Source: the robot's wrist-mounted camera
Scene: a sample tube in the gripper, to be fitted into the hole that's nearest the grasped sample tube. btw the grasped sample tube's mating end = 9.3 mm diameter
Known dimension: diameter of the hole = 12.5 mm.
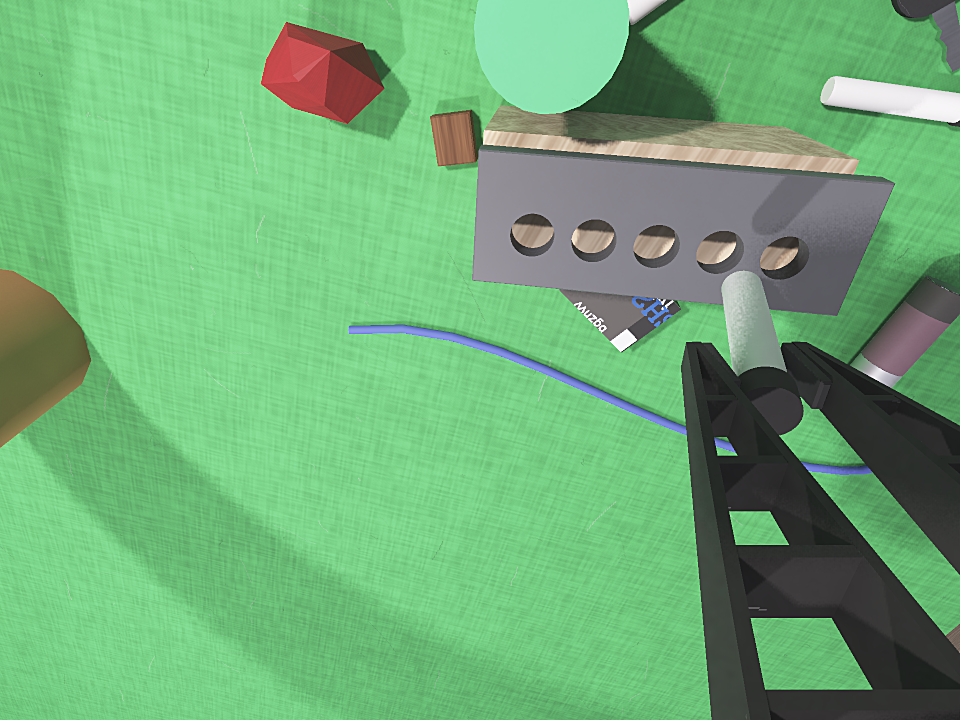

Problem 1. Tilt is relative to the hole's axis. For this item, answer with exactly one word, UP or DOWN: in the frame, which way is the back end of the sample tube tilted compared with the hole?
DOWN

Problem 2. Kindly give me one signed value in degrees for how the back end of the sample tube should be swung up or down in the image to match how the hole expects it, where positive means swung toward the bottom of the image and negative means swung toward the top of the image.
-2°

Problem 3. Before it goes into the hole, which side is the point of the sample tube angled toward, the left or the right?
It's angled toward the right.

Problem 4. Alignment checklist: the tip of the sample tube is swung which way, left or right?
right

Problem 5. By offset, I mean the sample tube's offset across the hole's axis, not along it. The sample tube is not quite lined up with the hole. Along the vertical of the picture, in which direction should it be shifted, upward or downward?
Upward

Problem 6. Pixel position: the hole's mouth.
(719, 252)

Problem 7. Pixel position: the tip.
(741, 286)

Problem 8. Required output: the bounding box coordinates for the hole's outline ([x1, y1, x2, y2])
[696, 230, 743, 273]

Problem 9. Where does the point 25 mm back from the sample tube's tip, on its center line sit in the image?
(751, 335)

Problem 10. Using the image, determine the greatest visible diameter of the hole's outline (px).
50

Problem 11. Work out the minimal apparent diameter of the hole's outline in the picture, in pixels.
40

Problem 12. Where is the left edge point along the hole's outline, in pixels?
(696, 251)

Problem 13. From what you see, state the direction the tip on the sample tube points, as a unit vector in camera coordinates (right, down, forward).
[0.29, -0.53, 0.80]

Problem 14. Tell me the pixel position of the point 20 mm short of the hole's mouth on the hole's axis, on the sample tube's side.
(740, 281)

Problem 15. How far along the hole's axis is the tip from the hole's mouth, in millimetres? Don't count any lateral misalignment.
17.0 mm

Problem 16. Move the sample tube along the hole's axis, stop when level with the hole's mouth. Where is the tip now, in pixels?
(723, 261)

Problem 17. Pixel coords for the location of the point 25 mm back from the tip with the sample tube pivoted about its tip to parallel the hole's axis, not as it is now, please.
(775, 333)
